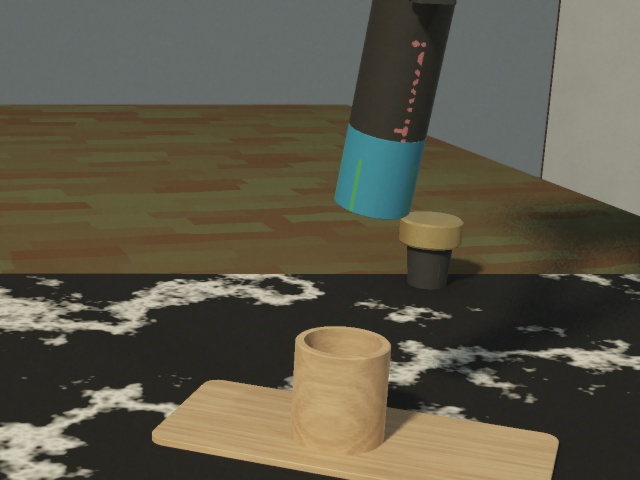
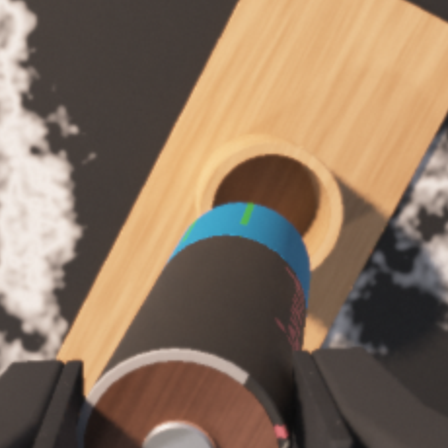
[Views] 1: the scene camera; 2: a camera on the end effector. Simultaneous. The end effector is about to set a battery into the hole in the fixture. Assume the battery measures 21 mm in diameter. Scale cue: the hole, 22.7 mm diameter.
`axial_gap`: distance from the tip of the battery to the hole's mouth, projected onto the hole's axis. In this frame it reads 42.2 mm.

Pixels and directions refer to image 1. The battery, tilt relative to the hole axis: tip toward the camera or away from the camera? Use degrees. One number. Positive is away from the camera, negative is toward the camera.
7

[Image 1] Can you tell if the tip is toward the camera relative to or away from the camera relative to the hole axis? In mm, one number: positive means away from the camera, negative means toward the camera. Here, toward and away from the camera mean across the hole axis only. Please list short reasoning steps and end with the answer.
Tip at [371, 205], hole at [343, 341]
Gap along the axis ≈ 42.2 mm
Pushed straight in, it lands at [361, 350]
Its miss has a component of 8.0 px toward the camera
Scale that way ≈ 1.18 px/mm
Offset = 8.0 / 1.18 = 6.8 mm
Final answer: -6.8

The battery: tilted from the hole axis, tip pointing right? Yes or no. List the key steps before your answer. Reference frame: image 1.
Tip at [371, 205]
50 mm back along its center line: [408, 26]
If it were straight, that would be at [384, 20]
The difference has a component of 23.8 px right
At about 3.85 px/mm, that's 23.8 / 3.85 = 6.2 mm
Its tail end leans asin(6.2 / 50) = 7° that way, so its tip points left
Final answer: no

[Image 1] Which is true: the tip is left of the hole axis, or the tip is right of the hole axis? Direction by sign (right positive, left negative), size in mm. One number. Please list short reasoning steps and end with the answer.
Tip at [371, 205], hole at [343, 341]
Gap along the axis ≈ 42.2 mm
Pushed straight in, it lands at [361, 350]
Its miss has a component of 19.0 px right
Scale that way ≈ 3.5 px/mm
Offset = 19.0 / 3.5 = 5.4 mm
Final answer: 5.4
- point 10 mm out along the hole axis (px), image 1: [345, 308]
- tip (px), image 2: [242, 269]
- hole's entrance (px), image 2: [270, 213]
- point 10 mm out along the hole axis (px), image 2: [275, 220]
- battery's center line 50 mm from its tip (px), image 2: [204, 382]
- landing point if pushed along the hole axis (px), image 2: [229, 232]

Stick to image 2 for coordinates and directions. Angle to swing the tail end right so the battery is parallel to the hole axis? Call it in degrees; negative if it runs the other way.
8

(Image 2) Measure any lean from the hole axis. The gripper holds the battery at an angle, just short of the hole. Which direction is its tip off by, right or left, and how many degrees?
Right, 8 degrees

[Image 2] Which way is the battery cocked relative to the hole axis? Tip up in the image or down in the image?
up

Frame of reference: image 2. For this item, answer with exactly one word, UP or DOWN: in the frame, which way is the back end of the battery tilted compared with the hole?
DOWN
